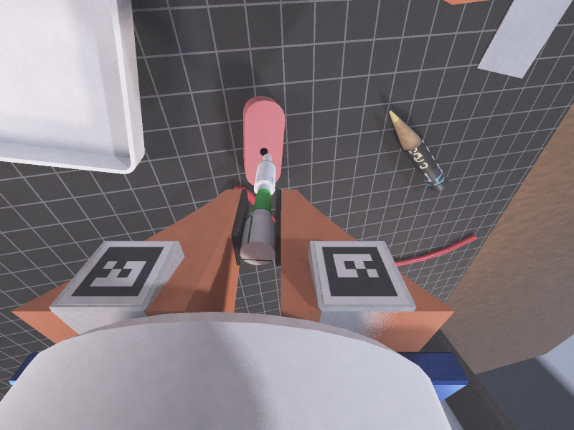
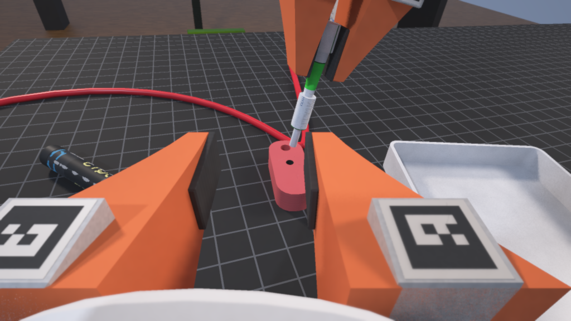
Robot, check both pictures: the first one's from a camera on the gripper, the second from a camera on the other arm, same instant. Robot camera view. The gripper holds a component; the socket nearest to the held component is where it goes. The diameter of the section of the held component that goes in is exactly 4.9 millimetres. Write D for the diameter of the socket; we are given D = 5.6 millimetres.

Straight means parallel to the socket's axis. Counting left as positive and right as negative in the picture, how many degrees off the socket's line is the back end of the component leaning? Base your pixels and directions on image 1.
12°
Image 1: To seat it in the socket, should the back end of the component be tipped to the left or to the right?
right
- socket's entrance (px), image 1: (264, 151)
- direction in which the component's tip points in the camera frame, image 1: [0.00, -0.62, 0.79]
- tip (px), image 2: (292, 145)
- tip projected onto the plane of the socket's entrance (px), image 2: (290, 165)
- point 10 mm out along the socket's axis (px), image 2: (290, 151)
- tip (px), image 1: (267, 157)
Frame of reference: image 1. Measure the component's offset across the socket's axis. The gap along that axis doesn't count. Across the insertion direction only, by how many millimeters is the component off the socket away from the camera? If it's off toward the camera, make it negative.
-3.0 mm
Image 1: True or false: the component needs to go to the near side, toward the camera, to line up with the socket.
False
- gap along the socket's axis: 17.3 mm
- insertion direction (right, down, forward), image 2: [-0.06, 0.78, 0.62]
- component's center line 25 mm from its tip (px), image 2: (302, 112)
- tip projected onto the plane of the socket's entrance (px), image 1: (263, 147)
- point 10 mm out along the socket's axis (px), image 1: (266, 157)
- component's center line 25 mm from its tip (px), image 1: (265, 177)
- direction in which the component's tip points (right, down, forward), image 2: [-0.24, 0.81, 0.53]
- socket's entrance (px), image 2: (289, 162)
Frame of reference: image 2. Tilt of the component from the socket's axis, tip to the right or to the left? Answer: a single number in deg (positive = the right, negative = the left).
-10
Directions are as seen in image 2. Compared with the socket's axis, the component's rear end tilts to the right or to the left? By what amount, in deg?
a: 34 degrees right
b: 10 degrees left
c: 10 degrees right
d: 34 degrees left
c
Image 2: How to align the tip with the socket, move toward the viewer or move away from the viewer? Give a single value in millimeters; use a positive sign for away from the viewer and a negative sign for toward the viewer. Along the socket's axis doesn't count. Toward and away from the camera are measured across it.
3.0
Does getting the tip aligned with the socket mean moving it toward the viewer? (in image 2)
no
